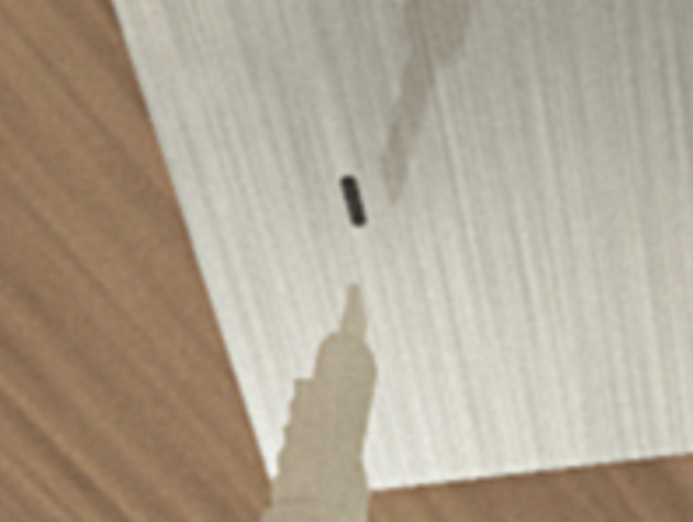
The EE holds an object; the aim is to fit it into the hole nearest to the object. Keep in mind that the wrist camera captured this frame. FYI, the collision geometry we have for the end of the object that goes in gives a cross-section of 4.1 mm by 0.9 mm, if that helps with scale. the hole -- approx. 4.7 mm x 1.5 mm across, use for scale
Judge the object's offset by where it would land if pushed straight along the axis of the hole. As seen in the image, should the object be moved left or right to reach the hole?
Left

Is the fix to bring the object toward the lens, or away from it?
Toward the lens, 5.8 mm.

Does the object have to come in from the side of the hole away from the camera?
Yes
